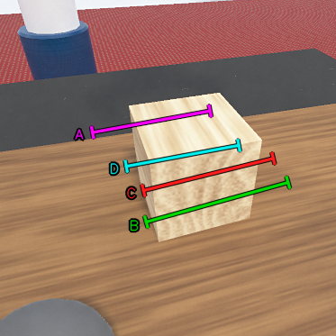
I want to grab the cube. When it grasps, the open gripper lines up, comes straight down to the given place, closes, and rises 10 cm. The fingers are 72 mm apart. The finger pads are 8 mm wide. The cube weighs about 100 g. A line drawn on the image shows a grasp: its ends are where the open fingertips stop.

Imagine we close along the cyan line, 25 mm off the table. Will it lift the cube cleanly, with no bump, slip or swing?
Yes
